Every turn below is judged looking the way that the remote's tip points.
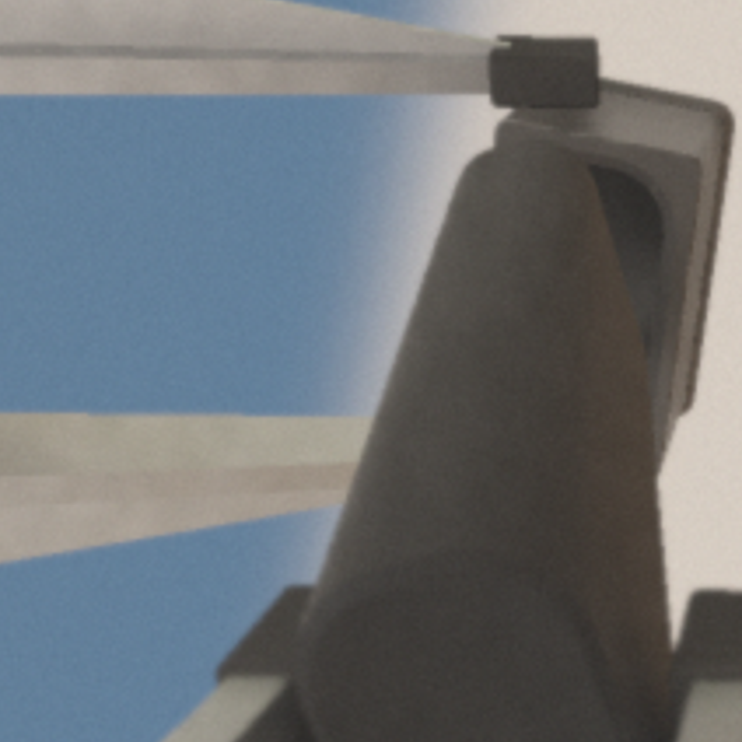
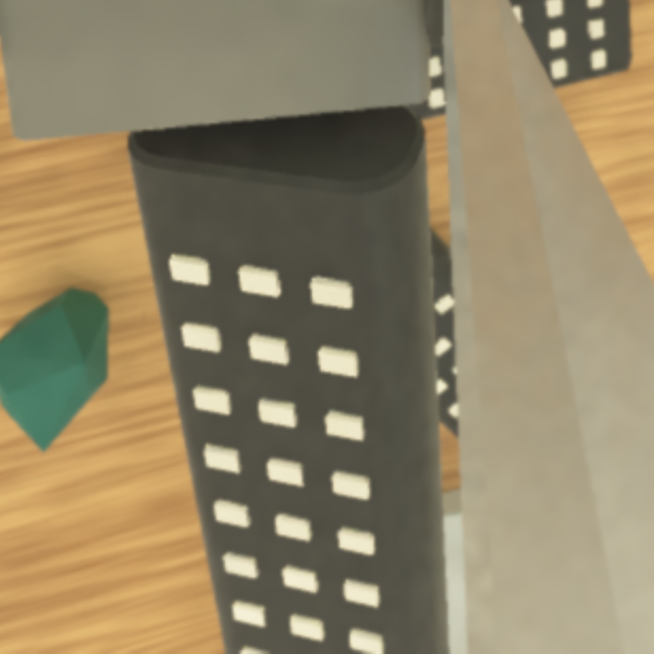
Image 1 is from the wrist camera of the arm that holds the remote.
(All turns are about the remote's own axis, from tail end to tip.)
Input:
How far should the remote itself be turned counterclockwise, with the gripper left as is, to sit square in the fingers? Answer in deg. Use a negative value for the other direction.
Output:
-13
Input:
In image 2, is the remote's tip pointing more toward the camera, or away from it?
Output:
toward
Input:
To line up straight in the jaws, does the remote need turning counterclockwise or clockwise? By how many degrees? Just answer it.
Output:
13° clockwise
